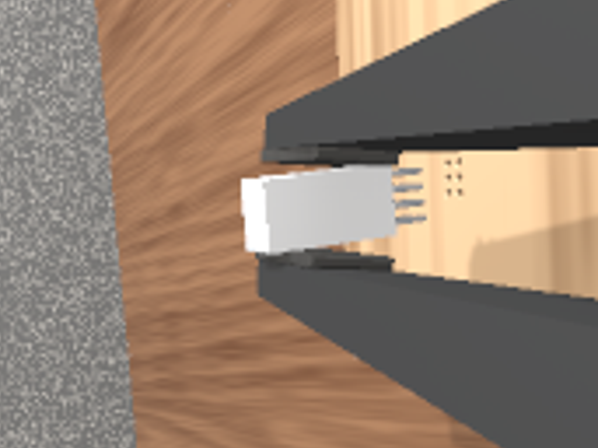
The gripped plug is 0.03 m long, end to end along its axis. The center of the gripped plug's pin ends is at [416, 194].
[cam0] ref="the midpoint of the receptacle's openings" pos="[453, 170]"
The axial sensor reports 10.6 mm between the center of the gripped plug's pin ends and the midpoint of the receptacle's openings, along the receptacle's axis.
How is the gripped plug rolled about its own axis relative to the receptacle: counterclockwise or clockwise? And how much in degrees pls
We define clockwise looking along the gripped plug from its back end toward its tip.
clockwise, 1°

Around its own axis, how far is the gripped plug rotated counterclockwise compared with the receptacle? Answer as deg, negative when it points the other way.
-1

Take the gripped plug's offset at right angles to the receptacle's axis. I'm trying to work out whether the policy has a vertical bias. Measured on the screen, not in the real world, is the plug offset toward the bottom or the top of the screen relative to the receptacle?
Bottom

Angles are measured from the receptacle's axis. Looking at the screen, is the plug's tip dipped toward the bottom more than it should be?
No

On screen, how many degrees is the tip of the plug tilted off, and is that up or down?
5°, up

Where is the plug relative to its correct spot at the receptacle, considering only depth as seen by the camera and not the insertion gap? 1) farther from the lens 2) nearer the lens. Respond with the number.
2

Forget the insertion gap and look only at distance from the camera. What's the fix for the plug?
Move it away from the camera.

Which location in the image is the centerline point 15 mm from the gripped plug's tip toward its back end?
[336, 205]

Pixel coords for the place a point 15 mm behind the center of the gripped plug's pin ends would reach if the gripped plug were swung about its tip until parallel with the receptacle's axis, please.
[333, 196]

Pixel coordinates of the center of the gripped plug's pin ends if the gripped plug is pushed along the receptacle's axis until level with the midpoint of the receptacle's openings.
[473, 192]

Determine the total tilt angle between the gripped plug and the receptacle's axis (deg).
6°
